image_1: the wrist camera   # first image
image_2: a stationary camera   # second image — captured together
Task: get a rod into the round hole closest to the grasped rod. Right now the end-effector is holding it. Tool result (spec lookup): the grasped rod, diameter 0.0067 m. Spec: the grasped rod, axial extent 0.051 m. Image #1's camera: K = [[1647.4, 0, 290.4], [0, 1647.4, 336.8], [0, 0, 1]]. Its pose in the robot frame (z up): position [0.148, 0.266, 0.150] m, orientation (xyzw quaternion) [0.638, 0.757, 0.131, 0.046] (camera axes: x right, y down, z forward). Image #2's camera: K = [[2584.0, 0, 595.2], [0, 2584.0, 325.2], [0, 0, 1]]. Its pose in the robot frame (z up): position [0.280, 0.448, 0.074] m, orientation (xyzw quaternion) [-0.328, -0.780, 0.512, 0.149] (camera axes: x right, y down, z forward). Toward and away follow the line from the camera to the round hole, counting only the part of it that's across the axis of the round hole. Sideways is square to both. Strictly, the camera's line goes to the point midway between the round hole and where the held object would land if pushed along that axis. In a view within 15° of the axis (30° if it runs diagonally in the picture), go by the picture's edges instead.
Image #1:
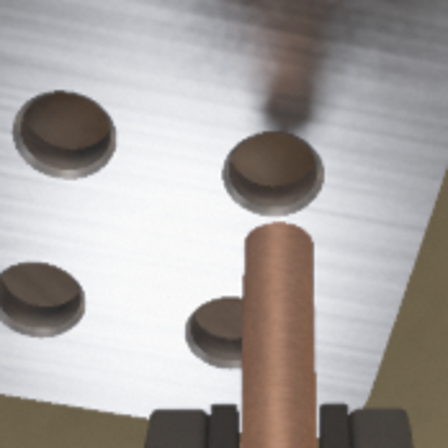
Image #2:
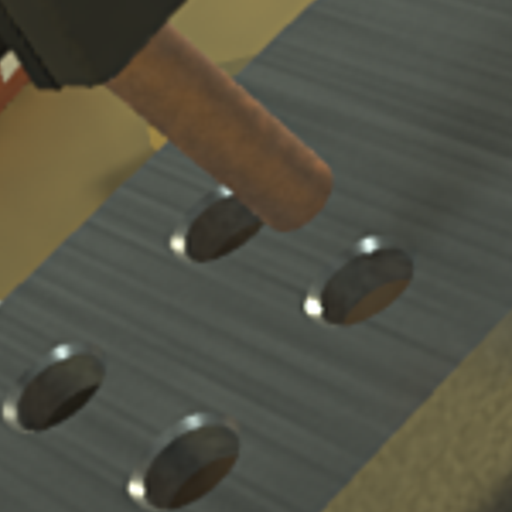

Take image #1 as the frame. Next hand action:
Swing the rod's rear end 13 degrees toward the viewer, pivoting on its tip. Then push it straight in.
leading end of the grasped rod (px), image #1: (278, 245)
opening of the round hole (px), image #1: (273, 175)
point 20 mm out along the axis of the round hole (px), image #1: (272, 298)
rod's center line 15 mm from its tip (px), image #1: (278, 372)
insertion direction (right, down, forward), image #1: [-0.01, -0.63, 0.77]
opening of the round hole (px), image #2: (361, 280)
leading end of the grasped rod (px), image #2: (298, 195)
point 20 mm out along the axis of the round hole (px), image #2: (241, 105)
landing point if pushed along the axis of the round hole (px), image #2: (361, 287)
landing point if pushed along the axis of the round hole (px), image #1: (278, 181)
